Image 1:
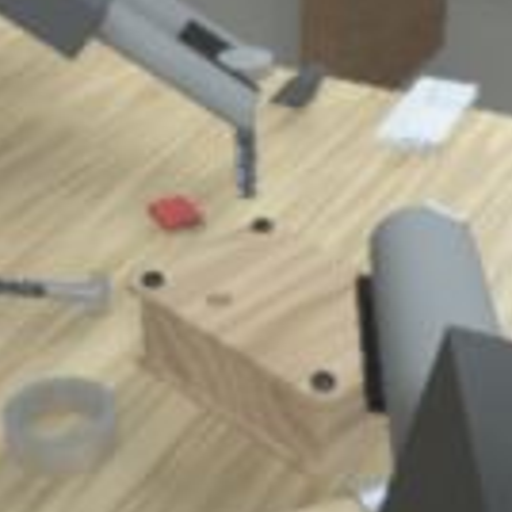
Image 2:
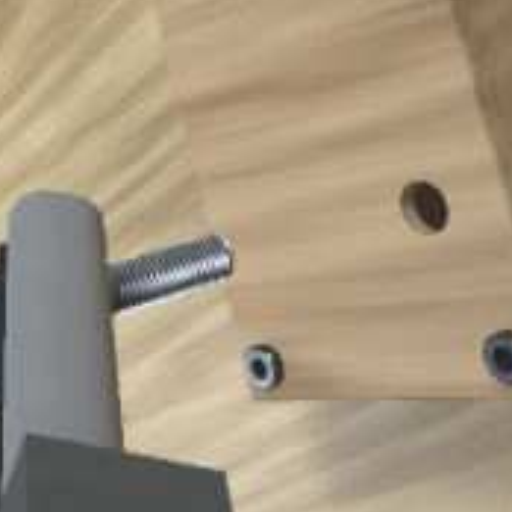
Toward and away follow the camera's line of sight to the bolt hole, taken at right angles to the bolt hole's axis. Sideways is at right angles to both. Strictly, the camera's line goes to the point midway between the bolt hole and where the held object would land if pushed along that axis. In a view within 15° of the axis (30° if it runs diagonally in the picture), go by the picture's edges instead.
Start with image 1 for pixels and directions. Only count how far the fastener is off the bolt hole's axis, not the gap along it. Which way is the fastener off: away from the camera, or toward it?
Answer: away

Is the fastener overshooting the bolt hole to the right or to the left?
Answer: right

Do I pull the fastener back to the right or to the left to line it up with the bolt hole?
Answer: left
